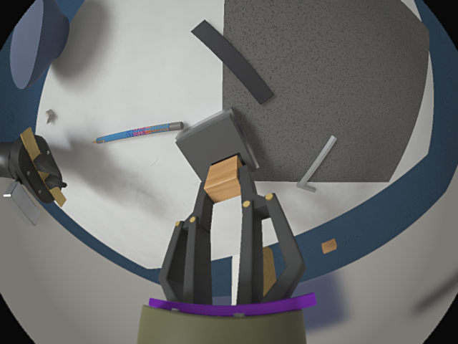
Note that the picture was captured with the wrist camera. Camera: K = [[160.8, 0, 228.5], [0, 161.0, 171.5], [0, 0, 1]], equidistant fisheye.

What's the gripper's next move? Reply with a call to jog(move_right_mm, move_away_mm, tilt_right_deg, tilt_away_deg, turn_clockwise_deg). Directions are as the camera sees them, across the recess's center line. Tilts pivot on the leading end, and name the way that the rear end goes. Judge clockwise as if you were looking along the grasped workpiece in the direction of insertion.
jog(1.7, -1.4, 0, 0, 0)

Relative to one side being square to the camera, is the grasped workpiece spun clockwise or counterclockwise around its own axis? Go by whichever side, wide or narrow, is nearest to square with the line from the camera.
counterclockwise
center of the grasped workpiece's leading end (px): [227, 168]
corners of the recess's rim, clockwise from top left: [210, 164], [239, 152], [248, 168], [220, 179]
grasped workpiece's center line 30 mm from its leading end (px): [225, 186]
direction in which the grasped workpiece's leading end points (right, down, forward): [0.05, -0.55, 0.83]
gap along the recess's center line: 1 mm
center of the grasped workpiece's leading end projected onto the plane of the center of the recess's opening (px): [227, 167]
